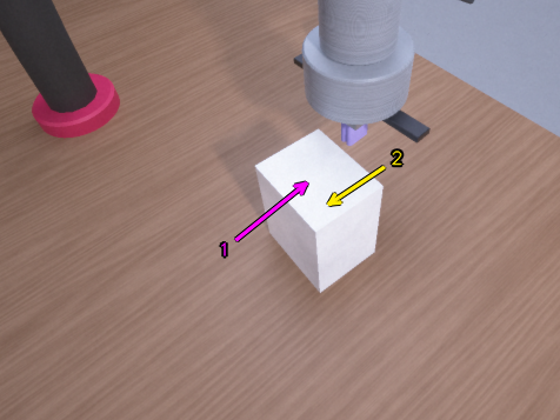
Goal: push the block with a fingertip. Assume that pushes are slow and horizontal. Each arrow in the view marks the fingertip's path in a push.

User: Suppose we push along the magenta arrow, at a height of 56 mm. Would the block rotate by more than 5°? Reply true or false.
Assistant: true

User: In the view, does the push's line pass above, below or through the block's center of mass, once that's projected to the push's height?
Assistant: Above it

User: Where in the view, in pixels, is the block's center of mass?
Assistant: (319, 212)

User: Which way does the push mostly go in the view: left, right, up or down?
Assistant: right

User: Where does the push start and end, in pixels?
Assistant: From (236, 239) to (305, 183)
